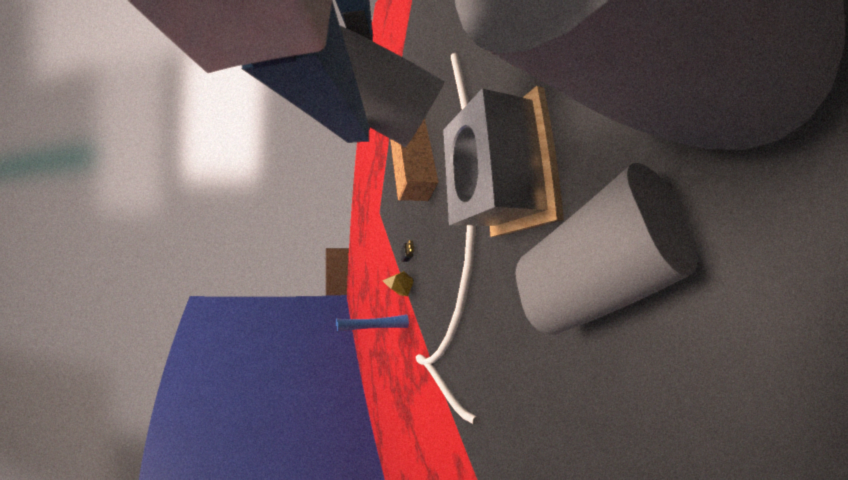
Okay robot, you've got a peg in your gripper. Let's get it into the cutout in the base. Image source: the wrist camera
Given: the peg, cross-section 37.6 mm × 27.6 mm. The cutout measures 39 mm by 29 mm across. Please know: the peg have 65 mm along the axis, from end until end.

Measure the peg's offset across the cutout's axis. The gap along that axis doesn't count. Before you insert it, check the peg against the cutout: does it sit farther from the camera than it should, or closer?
Closer
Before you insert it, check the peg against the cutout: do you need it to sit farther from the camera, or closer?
Farther
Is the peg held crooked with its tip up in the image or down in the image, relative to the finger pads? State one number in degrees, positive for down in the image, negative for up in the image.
27
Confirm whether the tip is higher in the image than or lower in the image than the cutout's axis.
Higher
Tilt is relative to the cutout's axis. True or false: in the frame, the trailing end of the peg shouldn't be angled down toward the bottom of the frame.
False
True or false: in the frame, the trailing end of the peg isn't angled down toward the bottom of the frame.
True
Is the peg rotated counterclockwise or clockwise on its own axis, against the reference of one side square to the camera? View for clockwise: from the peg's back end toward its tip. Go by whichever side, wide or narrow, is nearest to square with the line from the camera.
Counterclockwise
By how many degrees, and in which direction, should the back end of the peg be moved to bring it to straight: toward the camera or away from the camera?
12°, toward the camera
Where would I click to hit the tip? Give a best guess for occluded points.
(424, 113)
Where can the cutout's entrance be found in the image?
(463, 164)
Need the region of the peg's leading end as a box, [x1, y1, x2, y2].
[405, 81, 444, 147]
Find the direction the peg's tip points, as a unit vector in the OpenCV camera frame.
[0.86, 0.45, 0.24]
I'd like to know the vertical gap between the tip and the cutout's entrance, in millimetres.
24.0
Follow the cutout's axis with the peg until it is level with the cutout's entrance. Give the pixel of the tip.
(471, 119)
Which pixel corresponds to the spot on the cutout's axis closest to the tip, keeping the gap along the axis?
(417, 160)
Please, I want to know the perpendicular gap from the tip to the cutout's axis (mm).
22.9
